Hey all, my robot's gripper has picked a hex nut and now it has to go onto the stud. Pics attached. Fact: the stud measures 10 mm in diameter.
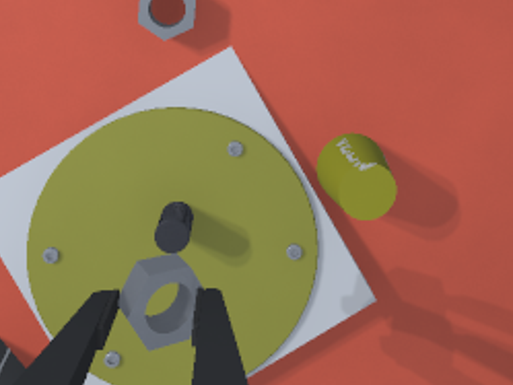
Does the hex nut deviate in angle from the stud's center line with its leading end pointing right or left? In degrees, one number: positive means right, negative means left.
-26

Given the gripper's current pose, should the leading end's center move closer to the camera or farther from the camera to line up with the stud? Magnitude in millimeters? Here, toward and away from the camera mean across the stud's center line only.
0.3 mm closer

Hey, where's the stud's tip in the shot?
[171, 236]

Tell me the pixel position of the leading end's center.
[155, 291]

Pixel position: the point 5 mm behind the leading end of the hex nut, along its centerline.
[163, 301]

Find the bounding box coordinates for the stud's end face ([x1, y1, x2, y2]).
[154, 219, 189, 253]

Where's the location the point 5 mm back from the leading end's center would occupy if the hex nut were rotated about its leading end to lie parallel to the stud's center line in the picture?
[153, 302]

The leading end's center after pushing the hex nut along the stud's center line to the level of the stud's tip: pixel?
[171, 237]
